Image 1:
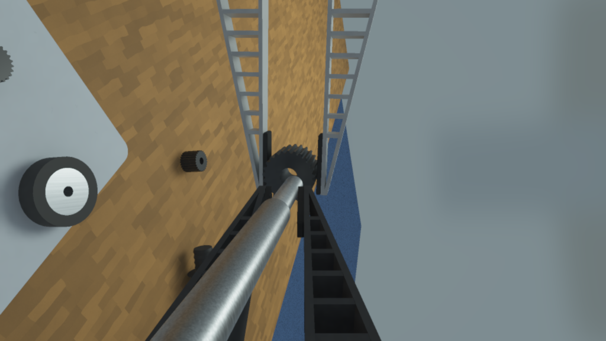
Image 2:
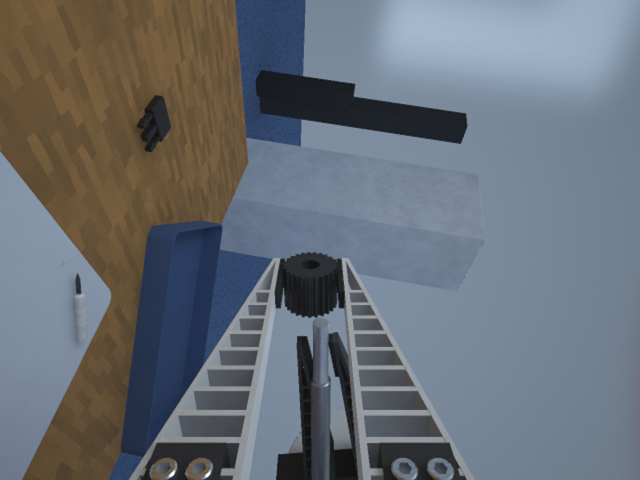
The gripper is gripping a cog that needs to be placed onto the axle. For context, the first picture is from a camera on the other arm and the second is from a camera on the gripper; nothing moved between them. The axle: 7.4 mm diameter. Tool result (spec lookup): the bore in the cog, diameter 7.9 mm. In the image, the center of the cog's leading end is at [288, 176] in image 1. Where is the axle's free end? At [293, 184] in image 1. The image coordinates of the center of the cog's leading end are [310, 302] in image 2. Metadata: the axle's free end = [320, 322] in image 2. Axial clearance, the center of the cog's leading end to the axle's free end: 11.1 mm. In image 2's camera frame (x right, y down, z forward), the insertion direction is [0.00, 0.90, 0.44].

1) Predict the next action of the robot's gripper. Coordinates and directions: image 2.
Move the cog 4 mm to the right. Then slide it straight on.
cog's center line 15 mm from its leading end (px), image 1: [294, 169]
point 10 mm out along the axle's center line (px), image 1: [297, 178]
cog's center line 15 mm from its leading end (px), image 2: [310, 273]
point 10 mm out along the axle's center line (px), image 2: [320, 304]
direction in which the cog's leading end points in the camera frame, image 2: [0.00, 0.90, 0.44]
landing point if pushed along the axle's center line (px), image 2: [311, 322]
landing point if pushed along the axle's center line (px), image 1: [283, 183]
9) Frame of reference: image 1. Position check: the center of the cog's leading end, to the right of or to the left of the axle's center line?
left
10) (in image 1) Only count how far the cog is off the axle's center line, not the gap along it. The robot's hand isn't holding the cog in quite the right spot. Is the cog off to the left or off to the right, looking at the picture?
It's off to the left.
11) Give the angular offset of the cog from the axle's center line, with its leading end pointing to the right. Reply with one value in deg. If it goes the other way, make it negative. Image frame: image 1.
0
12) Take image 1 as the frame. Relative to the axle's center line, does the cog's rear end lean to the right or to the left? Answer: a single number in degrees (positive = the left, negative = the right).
0
